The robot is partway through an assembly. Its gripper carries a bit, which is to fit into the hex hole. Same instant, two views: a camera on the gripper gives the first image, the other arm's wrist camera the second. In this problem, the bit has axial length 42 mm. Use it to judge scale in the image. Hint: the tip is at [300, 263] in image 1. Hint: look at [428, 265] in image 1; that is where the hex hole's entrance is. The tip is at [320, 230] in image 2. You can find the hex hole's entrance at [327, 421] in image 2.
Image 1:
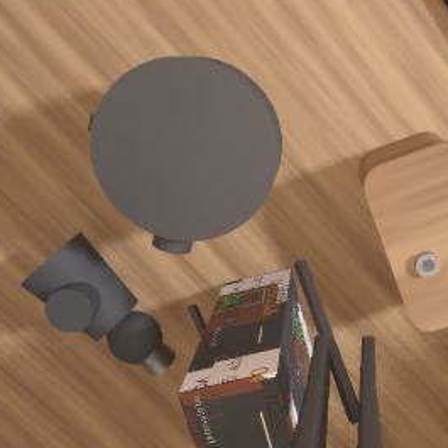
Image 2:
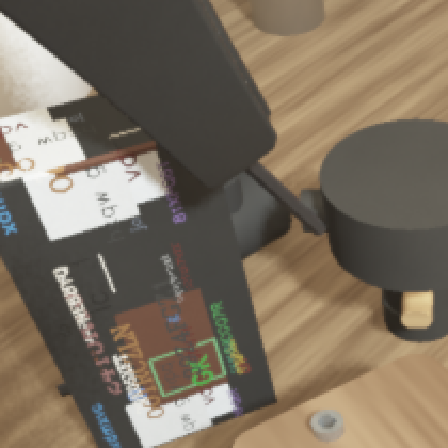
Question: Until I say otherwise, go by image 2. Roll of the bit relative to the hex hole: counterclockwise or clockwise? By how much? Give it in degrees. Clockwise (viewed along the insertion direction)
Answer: Hard to tell from this view: somewhere between 33° clockwise and 2° counterclockwise. A closer look or another angle would help.
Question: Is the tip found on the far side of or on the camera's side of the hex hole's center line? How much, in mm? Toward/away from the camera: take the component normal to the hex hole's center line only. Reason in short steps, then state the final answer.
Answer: Image 2: tip at [320, 230], hex hole at [327, 421]
Image 1: tip at [300, 263], hex hole at [428, 265]
Let g be the gap along the axis, d the offset away from image 2's camera, and s the offset to the right in image 2
s ≈ 5.3 mm
In image 2 it looks 37.8 mm out along the axis: 0.69 g + 0.73 d - 0.01 s = 37.8
In image 1 it looks -25.8 mm across the axis (right is positive): -0.86 d + 0.52 s = -25.8
Solving: g = 19.7 mm, d = 33.2 mm
Final answer: far side, 33.2 mm
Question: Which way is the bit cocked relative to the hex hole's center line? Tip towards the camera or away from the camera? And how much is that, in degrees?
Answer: away, 19°
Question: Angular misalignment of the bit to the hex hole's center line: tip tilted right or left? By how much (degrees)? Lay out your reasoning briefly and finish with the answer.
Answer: Tip at [320, 230]
20 mm back along its center line: [262, 176]
If it were straight, that would be at [305, 136]
The difference has a component of 49.4 px left
At about 5.49 px/mm, that's 49.4 / 5.49 = 9.0 mm
Its back end leans asin(9.0 / 20) = 27° that way, so its tip points right
Final answer: right, 27°
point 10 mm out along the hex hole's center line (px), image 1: [434, 277]
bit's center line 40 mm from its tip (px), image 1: [352, 409]
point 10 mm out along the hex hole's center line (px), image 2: [320, 385]
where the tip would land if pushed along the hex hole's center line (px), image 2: [333, 307]
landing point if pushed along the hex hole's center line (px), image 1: [302, 240]
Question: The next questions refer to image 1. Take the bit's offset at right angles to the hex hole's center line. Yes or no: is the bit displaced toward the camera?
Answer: Yes
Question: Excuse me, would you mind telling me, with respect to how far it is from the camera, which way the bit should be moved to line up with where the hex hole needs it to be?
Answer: Farther from the camera
